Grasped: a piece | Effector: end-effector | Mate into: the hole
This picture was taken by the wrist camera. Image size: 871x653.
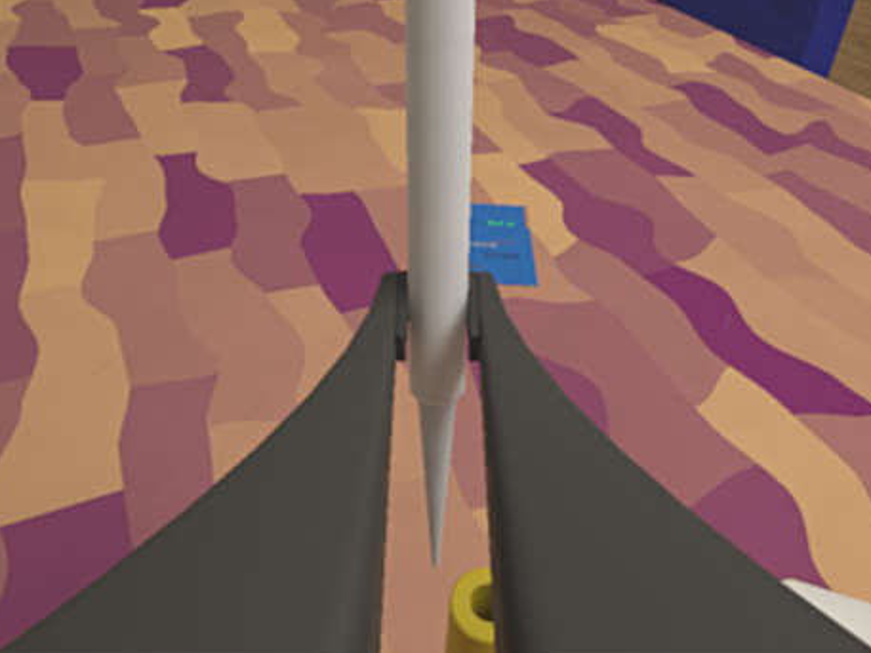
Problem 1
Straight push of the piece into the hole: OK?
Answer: Not yet. Swing the piece's back end 4° to the right and 9° nearer to the camera, pivoting on its bottom. Move the piece 10.0 mm to the right and 0.7 mm nearer to the camera. Then slide it straight in.
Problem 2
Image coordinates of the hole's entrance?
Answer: (489, 602)
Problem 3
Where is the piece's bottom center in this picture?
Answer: (435, 564)
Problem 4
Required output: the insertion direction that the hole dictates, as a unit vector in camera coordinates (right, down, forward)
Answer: [-0.05, 0.82, 0.56]
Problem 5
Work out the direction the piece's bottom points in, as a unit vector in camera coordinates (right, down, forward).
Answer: [-0.01, 0.91, 0.42]
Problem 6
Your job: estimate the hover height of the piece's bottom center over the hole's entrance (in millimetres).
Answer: 7.8 mm
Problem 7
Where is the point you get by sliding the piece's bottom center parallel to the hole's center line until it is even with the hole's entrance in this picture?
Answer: (433, 590)
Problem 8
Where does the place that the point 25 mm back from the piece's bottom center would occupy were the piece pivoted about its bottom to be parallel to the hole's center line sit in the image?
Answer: (443, 467)
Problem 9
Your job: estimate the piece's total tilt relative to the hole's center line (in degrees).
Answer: 10°
